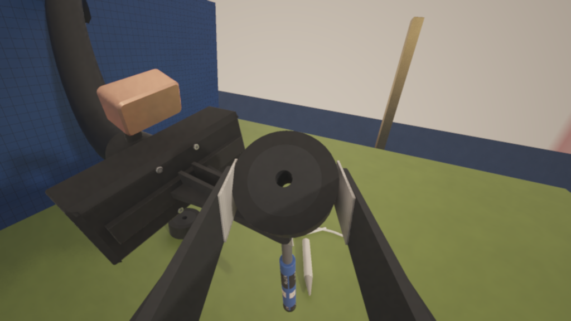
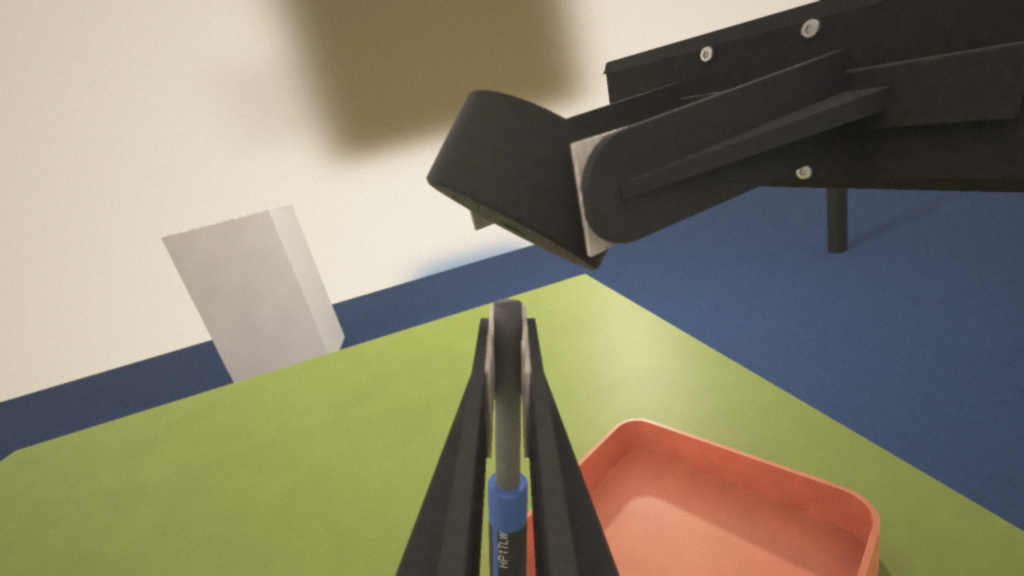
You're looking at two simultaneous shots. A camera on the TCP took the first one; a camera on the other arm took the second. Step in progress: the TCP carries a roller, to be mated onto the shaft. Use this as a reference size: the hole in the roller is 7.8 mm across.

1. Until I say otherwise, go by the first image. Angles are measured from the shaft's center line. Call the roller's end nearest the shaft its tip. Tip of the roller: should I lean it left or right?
Left.
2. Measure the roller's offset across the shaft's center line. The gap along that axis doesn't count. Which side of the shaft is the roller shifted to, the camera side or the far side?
The camera side, 2.8 mm.
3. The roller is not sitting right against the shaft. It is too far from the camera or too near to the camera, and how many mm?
Too near to the camera, by 2.8 mm.
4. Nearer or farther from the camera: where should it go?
farther
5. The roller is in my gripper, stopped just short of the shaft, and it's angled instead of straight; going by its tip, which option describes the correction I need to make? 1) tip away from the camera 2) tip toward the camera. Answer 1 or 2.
2
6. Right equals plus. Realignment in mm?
-2.6 mm
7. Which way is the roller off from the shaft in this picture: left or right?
right
